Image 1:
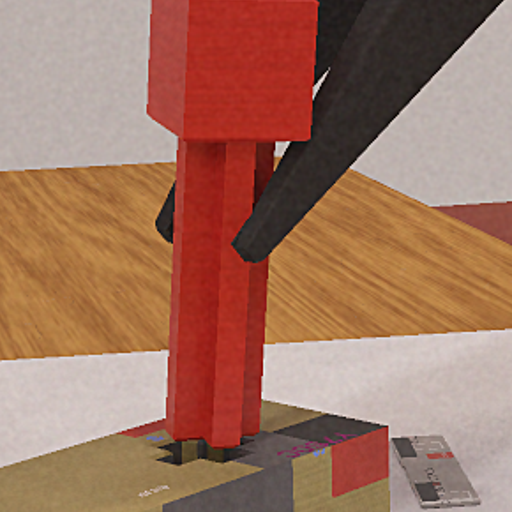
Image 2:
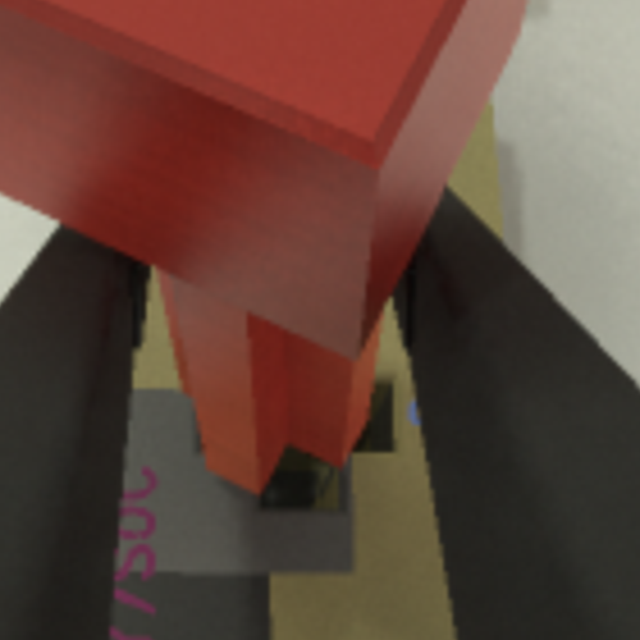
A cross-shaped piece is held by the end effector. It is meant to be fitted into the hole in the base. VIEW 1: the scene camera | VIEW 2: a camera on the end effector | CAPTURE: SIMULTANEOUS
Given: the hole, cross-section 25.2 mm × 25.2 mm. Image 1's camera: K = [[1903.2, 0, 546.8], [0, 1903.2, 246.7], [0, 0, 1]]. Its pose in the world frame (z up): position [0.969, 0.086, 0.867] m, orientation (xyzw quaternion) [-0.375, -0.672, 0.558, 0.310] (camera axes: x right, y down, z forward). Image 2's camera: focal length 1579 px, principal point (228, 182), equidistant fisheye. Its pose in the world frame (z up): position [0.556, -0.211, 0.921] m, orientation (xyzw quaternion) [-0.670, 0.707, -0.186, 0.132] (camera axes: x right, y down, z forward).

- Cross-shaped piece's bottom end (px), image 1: (212, 435)
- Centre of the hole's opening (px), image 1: (201, 448)
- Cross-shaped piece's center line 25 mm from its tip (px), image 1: (216, 341)
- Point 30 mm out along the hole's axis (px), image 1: (197, 334)
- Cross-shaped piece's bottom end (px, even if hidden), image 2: (274, 408)
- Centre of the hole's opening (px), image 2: (298, 413)
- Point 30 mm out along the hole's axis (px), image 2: (326, 332)
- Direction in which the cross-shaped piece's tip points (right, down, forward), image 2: [0.04, 0.43, 0.90]
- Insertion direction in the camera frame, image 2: [-0.06, 0.44, 0.90]
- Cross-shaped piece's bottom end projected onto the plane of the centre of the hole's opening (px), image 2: (271, 417)
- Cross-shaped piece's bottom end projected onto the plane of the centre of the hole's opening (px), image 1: (212, 450)
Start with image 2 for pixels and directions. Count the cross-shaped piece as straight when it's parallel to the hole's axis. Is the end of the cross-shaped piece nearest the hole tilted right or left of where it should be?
right
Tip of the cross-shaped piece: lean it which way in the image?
Left
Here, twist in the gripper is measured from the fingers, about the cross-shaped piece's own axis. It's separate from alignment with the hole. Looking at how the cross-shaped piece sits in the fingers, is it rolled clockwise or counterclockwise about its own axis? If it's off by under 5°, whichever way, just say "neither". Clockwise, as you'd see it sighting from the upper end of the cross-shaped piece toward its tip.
Clockwise
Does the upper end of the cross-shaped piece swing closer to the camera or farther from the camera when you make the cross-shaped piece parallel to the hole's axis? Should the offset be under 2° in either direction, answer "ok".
Farther
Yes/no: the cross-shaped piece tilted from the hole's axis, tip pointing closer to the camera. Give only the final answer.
No
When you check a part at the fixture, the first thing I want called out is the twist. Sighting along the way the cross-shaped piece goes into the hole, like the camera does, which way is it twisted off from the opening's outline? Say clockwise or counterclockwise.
clockwise
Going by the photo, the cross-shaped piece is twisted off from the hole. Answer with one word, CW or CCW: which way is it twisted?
CW
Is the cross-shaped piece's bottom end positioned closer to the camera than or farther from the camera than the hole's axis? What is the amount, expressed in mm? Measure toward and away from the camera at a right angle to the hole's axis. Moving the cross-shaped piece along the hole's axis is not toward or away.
2 mm closer
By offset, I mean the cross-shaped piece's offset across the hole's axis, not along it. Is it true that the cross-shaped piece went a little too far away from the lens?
No
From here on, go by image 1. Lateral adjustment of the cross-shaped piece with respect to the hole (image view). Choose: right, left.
Left
